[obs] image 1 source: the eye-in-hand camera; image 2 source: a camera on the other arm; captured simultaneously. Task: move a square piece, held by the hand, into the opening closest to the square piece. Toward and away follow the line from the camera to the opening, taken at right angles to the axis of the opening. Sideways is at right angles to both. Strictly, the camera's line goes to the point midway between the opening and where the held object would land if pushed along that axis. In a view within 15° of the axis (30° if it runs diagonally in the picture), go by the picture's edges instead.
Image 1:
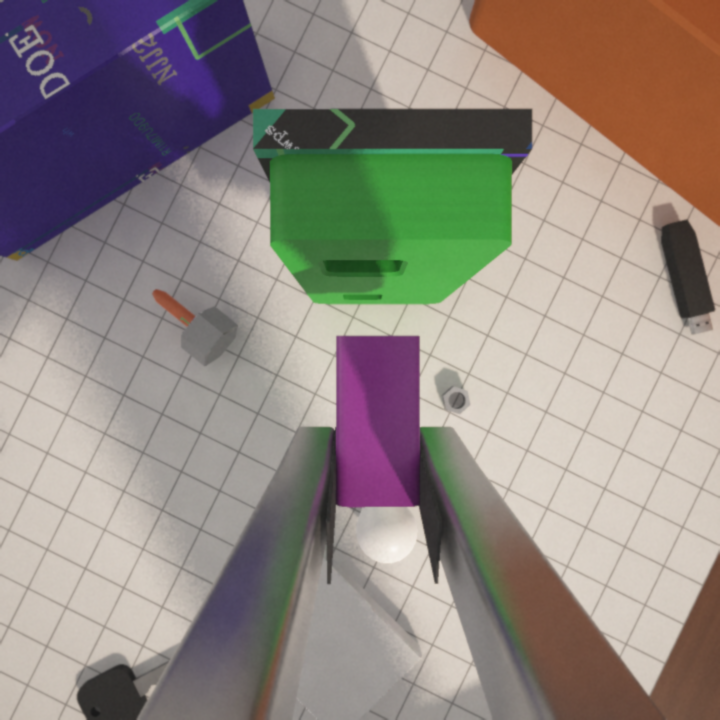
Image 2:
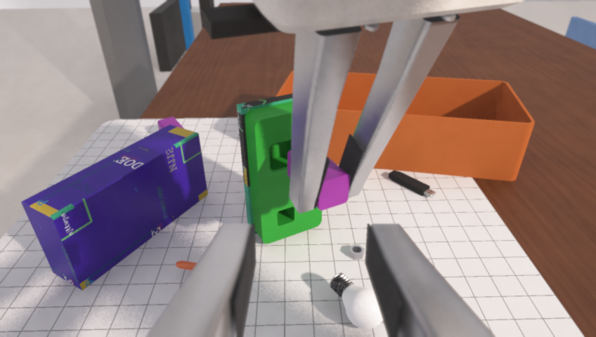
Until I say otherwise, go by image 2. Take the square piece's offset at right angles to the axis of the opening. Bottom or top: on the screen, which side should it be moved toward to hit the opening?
bottom

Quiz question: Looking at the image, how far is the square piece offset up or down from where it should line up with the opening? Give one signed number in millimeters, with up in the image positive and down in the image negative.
+5.3 mm

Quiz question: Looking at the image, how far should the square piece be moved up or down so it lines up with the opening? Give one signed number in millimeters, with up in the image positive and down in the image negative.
-5.3 mm
